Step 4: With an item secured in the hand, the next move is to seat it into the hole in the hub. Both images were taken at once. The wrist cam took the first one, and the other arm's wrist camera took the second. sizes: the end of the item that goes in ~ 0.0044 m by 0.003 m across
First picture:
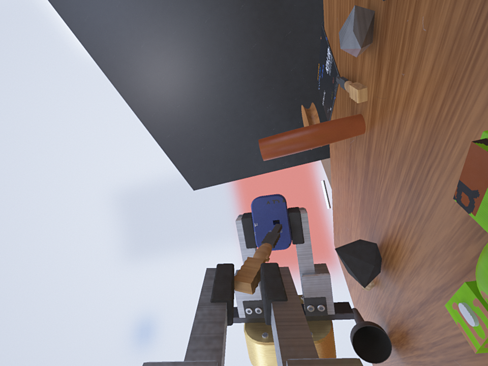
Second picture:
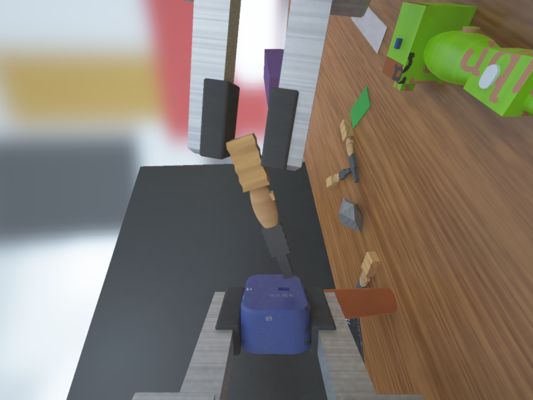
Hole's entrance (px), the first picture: (276, 222)
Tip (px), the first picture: (279, 225)
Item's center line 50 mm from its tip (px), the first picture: (252, 270)
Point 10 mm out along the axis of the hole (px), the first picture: (275, 224)
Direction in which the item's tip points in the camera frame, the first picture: [0.42, -0.32, 0.85]
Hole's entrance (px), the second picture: (283, 289)
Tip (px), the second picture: (288, 276)
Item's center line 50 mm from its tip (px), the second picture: (251, 171)
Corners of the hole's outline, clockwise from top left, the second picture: (278, 287), (289, 287), (289, 290), (278, 290)
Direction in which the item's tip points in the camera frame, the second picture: [0.31, 0.90, 0.32]
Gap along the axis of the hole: 0.65 cm
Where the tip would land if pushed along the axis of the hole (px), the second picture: (288, 290)
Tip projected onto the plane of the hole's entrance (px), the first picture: (279, 224)
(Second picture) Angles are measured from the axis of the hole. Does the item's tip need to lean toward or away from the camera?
It needs to lean toward the camera.
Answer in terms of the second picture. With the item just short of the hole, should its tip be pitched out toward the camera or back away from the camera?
Out toward the camera
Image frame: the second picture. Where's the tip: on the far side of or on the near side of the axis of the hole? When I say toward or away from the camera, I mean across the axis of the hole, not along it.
Near side
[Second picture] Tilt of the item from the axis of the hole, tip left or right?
Right
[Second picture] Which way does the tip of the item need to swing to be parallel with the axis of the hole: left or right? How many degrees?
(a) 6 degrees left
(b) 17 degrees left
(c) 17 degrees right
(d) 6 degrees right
b
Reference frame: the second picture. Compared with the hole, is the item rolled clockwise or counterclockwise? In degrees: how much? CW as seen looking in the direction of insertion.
Can't tell exactly from this view: probably between 23 degrees clockwise and 18 degrees counterclockwise. A closer look or another angle would help.
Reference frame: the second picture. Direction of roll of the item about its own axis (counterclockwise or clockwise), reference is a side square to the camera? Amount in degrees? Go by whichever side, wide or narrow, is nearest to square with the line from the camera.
Unclear from this view: probably between 31 degrees clockwise and 16 degrees counterclockwise. A closer look or another angle would help.
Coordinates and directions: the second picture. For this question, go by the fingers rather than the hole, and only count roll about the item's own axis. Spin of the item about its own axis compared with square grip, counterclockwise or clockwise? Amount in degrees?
Hard to tell from this view: somewhere between 1 degree clockwise and 40 degrees counterclockwise. I'd look again from closer, or from another side.
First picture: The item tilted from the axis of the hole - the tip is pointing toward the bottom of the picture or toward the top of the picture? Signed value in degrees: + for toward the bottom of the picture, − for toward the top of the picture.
-19
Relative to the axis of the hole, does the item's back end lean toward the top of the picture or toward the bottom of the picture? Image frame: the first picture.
Down
